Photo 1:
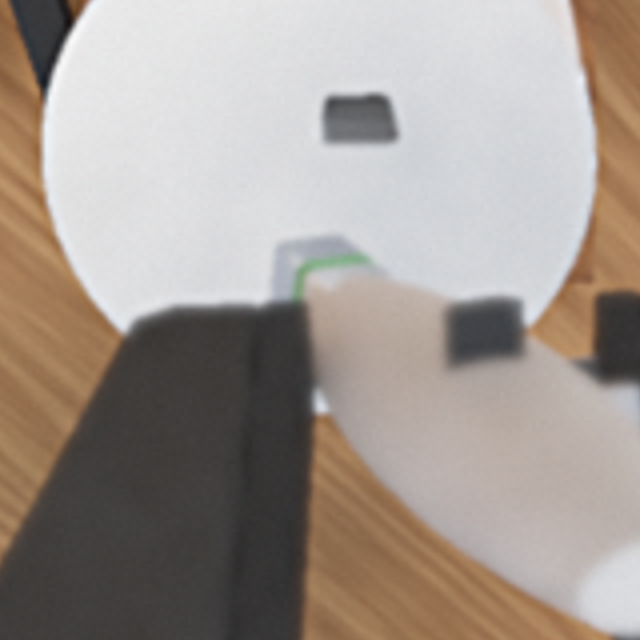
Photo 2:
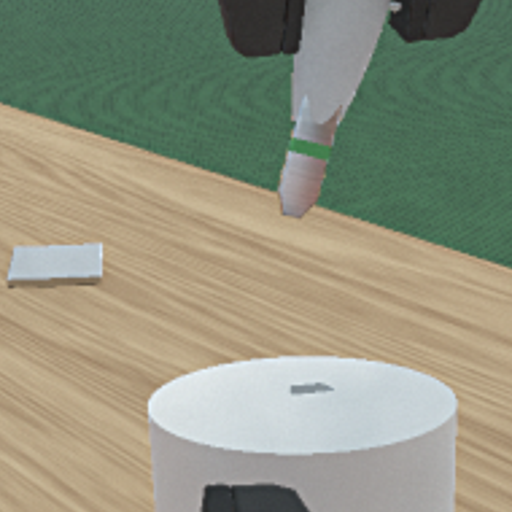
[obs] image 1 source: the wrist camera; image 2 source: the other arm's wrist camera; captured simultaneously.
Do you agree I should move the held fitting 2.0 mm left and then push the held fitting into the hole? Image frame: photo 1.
No. That move goes the wrong way. Tilt the held fitting's back end 17° left and 13° away from the camera, pivoting on its tip. Shift the held fitting 2.0 mm right. Then push it straight in.
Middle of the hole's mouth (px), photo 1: (358, 119)
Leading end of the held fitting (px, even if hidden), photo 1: (300, 254)
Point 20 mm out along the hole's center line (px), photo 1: (340, 235)
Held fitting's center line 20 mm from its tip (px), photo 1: (408, 354)
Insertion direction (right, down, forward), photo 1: [-0.02, -0.31, 0.95]
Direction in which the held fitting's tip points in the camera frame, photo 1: [-0.34, -0.15, 0.93]
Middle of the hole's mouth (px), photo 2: (309, 388)
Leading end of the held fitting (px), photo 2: (289, 216)
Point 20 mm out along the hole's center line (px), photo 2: (306, 234)
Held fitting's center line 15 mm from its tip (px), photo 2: (321, 94)
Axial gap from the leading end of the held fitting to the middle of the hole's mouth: 22.4 mm
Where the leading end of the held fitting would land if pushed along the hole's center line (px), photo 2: (293, 390)
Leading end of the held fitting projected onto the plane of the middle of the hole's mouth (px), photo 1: (327, 120)
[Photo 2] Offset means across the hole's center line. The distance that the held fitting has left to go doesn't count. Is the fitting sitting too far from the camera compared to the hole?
No
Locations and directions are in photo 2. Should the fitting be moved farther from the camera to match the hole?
Yes
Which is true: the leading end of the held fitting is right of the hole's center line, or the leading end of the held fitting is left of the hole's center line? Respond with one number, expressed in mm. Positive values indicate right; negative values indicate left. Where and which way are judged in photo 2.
-2.0
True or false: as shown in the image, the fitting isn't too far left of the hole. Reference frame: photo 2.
False
